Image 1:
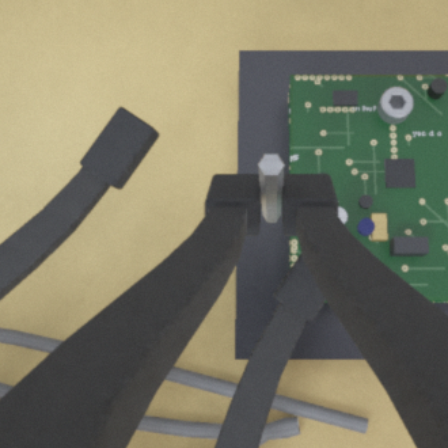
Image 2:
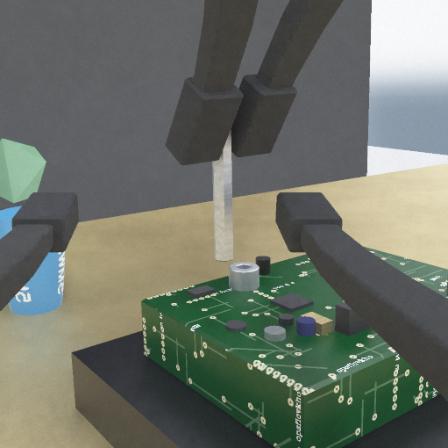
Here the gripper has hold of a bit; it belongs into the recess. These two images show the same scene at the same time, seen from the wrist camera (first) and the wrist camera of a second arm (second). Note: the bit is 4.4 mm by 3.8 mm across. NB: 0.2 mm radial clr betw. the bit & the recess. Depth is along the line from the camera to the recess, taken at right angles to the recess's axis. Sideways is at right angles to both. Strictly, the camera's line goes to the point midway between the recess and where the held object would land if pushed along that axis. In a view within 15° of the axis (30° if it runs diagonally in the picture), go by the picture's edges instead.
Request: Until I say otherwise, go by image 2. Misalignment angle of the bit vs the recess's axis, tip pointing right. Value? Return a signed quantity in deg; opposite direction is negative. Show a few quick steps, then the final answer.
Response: Tip at (223, 259)
20 mm back along its center line: (222, 168)
If it were straight, that would be at (221, 168)
The difference has a component of 0.1 px right
At about 4.73 px/mm, that's 0.1 / 4.73 = 0.0 mm
Its tail end leans asin(0.0 / 20) = 0° that way
So: 0

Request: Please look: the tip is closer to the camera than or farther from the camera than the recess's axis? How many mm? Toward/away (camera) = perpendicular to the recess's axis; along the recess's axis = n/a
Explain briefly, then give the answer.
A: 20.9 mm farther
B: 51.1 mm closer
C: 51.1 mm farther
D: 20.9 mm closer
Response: Image 2: tip at (223, 259), recess at (243, 266)
Image 1: tip at (271, 214), recess at (397, 101)
Let g be the gap along the axis, d the offset away from image 2's camera, and s the offset to the right in image 2
s ≈ -5.0 mm
In image 2 it looks 1.6 mm out along the axis: 0.95 g + 0.32 d = 1.6
In image 1 it looks -37.6 mm out along the axis: 0.4 g + 0.9 d - 0.16 s = -37.6
Solving: g = 18.9 mm, d = -51.1 mm
So: B
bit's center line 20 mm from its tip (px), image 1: (271, 197)
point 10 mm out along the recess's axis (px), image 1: (404, 88)
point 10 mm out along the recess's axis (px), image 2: (243, 234)
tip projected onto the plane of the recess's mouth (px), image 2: (225, 339)
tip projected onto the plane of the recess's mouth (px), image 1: (271, 227)
